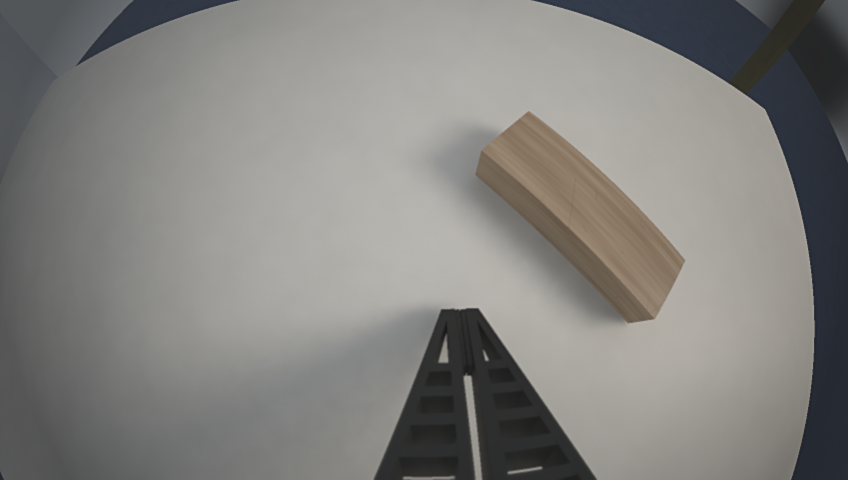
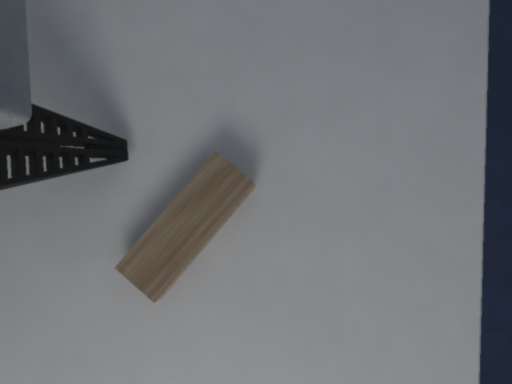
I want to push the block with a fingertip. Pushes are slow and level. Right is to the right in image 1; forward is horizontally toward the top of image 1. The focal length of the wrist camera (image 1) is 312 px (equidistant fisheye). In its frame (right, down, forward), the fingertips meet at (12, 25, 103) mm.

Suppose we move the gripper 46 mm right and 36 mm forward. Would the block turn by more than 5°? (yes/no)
yes
